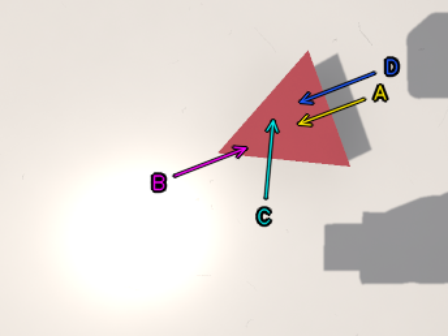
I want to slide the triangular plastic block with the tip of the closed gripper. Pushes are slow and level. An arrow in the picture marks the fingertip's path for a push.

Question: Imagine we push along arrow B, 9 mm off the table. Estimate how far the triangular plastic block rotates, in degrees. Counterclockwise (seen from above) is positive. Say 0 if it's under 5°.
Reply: 0

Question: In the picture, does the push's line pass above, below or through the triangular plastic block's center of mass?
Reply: Through it

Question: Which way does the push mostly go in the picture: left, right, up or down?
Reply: right

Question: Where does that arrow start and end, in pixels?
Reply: From [174, 175] to [245, 148]
